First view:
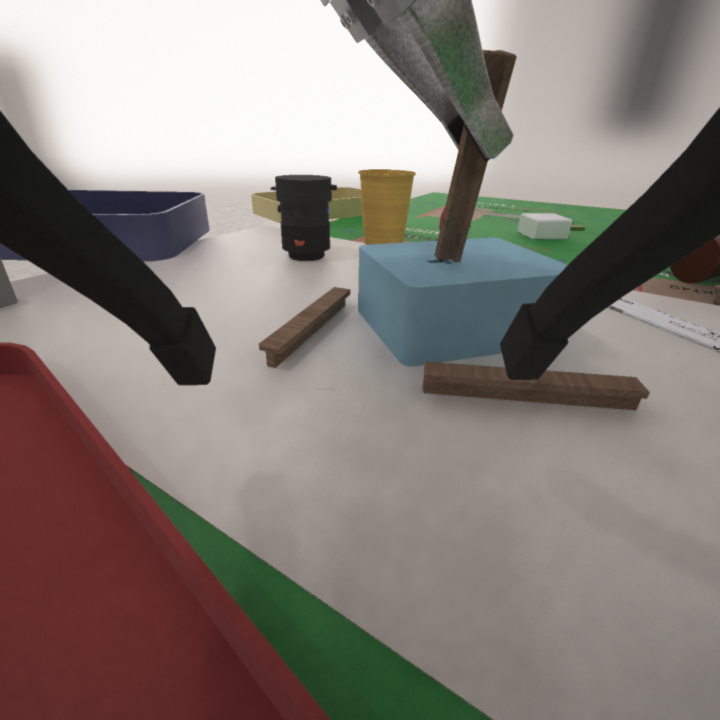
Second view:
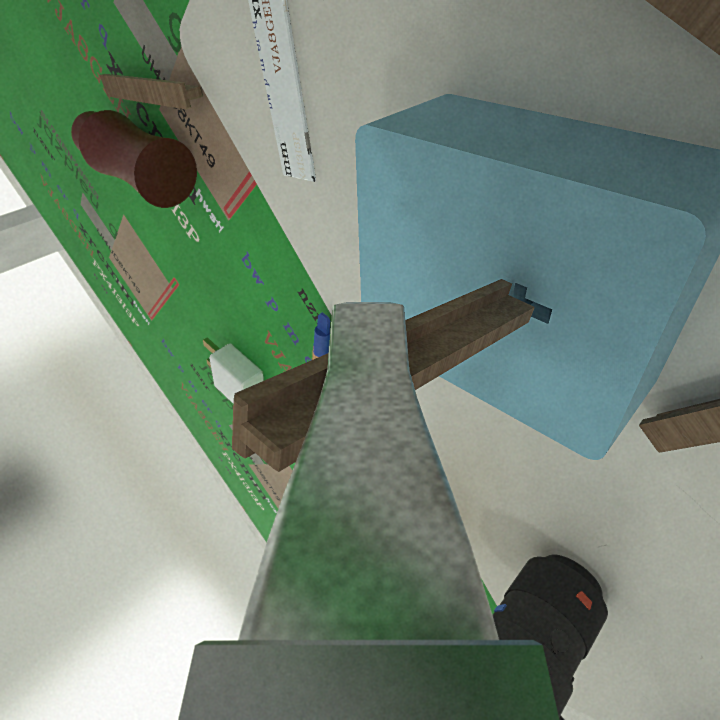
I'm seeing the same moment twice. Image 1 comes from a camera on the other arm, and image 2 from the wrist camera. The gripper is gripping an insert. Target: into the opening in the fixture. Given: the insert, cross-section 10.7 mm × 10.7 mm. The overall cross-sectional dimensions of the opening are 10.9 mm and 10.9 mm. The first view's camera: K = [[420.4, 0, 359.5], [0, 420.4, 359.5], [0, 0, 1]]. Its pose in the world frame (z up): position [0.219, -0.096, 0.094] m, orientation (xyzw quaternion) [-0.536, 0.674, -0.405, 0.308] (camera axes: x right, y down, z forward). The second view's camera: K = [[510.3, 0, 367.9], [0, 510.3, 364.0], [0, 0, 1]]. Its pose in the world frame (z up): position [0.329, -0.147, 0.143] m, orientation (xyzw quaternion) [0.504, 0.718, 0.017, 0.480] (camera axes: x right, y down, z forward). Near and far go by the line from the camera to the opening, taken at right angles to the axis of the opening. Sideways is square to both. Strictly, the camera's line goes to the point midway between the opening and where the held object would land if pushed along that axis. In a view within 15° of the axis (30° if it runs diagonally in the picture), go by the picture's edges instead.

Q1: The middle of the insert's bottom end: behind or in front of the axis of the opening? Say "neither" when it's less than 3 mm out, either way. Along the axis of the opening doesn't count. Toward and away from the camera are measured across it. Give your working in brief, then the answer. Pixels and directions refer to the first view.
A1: The first view: tip at x=445, y=258, opening at x=438, y=261
The second view: tip at x=514, y=305, opening at x=530, y=308
Let g be the gap along the axis, d the offset away from the first view's camera, and s the offset to the right in the first view
s ≈ 3.4 mm
In the first view it looks 1.8 mm out along the axis: 0.97 g + 0.26 d = 1.8
In the second view it looks 2.4 mm out along the axis: 0.64 g + 0.77 d - 0.01 s = 2.4
Solving: g = 1.3 mm, d = 2.1 mm
Answer: neither
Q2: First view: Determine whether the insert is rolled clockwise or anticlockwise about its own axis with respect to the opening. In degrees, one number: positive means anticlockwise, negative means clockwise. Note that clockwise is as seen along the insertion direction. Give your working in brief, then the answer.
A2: Across its tip, its midline runs from x=436, y=258 to x=454, y=257
Matched to the opening, that would run from x=437, y=258 to x=454, y=257
So it's rolled about 2° clockwise
Answer: -2
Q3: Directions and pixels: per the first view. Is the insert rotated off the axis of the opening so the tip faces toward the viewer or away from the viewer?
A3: Away
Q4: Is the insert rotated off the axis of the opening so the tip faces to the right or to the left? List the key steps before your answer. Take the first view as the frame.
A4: Tip at x=445, y=258
50 mm back along its center line: x=472, y=150
If it were straight, that would be at x=459, y=144
The difference has a component of 13.4 px to the right
At about 2.39 px/mm, that's 13.4 / 2.39 = 5.6 mm
Its tail end leans asin(5.6 / 50) = 6° that way, so its tip points to the left
Answer: Left
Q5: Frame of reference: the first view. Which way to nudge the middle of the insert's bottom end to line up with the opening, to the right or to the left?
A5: Left
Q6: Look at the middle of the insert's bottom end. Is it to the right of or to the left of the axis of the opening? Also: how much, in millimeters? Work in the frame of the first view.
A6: 3.4 mm right
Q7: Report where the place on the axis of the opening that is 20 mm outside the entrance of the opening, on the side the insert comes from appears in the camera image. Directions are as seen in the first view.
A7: x=442, y=219
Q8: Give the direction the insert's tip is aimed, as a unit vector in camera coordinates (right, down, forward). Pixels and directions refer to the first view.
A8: [-0.09, 0.74, 0.67]
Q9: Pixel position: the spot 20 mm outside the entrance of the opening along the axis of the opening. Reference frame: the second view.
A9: x=487, y=346
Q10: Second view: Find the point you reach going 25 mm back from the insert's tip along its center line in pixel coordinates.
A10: x=463, y=331
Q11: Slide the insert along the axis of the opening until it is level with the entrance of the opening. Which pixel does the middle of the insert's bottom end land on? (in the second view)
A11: x=516, y=303
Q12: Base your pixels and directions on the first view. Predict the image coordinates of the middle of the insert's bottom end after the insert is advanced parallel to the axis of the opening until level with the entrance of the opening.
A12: x=445, y=260
